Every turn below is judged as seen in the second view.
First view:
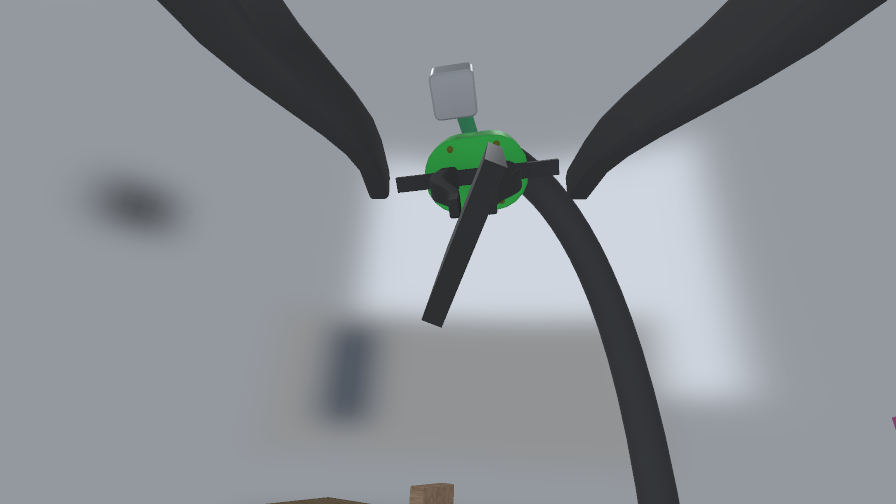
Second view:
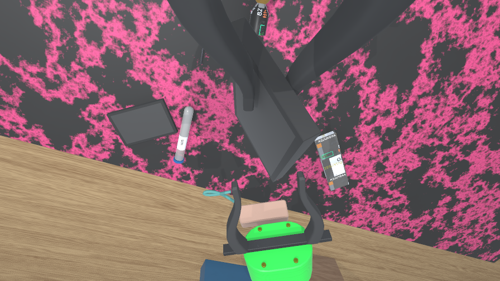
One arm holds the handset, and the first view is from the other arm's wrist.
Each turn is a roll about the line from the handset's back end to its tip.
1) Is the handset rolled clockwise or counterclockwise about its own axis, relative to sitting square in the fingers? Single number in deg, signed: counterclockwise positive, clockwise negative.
28
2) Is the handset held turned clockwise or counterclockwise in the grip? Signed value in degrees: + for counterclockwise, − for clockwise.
28
